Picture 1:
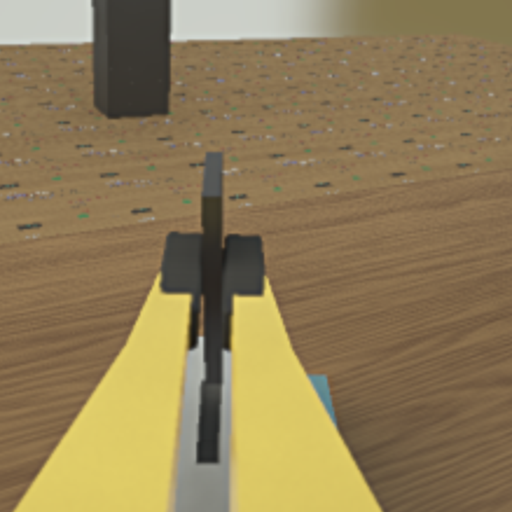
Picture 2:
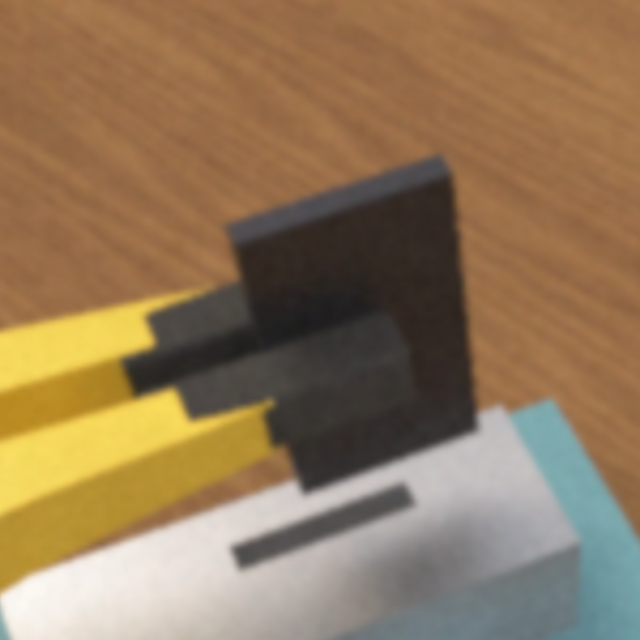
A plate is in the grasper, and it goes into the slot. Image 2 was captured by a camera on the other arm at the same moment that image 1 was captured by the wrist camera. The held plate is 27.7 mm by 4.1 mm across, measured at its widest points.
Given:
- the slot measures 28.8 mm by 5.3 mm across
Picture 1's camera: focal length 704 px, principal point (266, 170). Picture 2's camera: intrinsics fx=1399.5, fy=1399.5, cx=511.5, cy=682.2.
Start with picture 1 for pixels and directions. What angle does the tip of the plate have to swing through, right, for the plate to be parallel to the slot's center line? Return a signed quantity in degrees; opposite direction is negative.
-2.9
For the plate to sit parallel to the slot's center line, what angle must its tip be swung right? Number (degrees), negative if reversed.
-2.9
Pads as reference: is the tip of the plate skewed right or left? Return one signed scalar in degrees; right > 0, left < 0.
2.9
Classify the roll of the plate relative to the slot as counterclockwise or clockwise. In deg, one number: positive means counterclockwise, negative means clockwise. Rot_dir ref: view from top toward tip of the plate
0.0
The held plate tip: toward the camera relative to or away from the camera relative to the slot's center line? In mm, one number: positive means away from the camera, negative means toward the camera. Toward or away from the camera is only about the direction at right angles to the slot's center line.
12
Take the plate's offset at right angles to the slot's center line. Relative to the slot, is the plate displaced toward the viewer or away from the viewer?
Away from the viewer
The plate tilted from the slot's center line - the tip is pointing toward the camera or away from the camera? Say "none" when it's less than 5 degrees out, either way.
none
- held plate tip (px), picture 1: (214, 349)
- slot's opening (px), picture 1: (209, 418)
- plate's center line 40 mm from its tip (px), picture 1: (213, 195)
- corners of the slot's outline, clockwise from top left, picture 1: (200, 380), (221, 380), (220, 464), (195, 464)
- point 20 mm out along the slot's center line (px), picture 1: (213, 345)
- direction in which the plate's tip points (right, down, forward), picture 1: [-0.02, 0.94, 0.34]
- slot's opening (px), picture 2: (323, 525)
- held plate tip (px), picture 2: (387, 455)
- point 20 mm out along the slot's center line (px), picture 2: (303, 440)
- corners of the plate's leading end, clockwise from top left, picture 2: (293, 478), (469, 414), (480, 432), (303, 498)
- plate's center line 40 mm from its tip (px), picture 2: (346, 235)
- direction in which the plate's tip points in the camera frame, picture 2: [0.05, 0.53, 0.84]
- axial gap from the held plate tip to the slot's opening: 11 mm
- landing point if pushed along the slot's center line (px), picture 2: (395, 501)
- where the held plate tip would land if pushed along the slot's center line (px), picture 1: (213, 387)
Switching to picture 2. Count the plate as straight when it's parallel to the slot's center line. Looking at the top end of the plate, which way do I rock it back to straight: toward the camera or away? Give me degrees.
Toward the camera, 2.7°
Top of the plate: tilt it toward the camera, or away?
Toward
